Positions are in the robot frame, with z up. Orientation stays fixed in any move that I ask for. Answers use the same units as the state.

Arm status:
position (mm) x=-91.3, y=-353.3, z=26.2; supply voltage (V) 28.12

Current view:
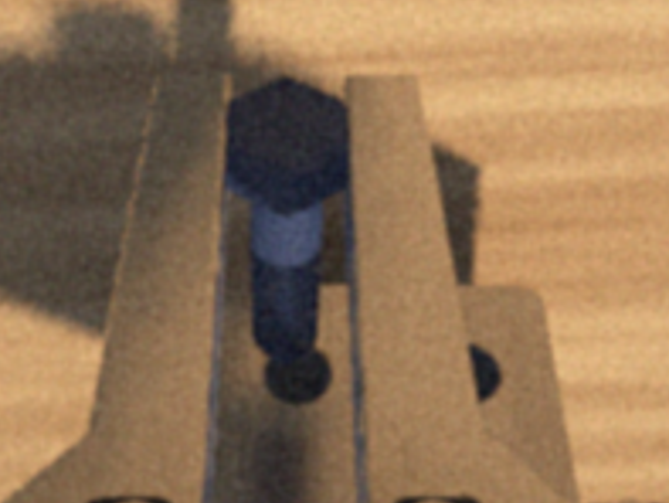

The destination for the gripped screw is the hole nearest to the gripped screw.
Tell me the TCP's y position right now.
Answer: -353.3
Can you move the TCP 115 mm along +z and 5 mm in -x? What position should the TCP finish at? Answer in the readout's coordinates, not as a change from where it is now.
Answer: x=-96.3, y=-353.3, z=141.2
